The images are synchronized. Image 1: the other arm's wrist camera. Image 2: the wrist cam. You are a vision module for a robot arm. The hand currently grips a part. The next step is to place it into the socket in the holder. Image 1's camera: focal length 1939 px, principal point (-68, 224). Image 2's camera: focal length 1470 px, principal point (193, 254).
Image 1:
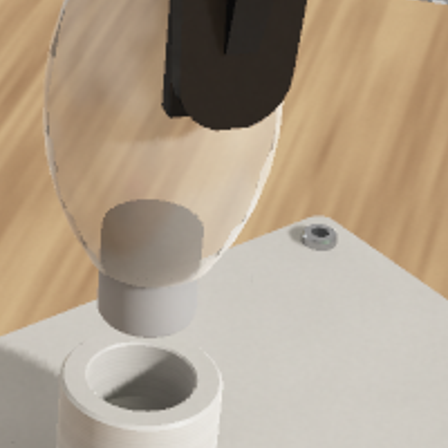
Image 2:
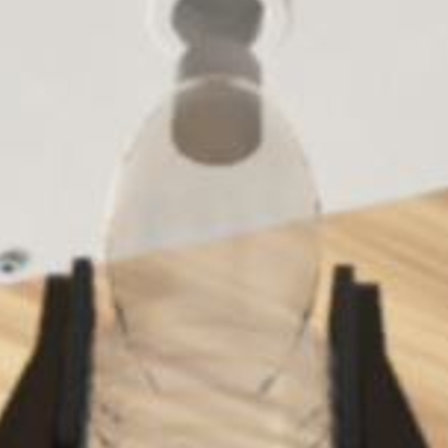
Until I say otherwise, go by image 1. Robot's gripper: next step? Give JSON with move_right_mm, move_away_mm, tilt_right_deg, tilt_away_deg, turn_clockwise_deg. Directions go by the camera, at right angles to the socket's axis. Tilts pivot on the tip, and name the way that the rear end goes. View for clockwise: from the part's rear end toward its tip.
{"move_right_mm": 0.0, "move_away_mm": 0.0, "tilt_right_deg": 0, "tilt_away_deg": 0, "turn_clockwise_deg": 0}
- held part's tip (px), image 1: (146, 309)
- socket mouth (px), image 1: (141, 375)
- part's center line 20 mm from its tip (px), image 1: (158, 150)
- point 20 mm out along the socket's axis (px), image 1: (152, 224)
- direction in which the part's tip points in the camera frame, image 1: [0.00, 0.83, 0.56]
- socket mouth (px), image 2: (219, 20)
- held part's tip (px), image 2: (218, 70)
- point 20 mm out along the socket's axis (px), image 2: (216, 137)
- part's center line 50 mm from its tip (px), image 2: (209, 426)
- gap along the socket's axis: 9.0 mm
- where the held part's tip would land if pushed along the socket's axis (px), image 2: (219, 20)
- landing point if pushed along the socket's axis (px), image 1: (141, 375)
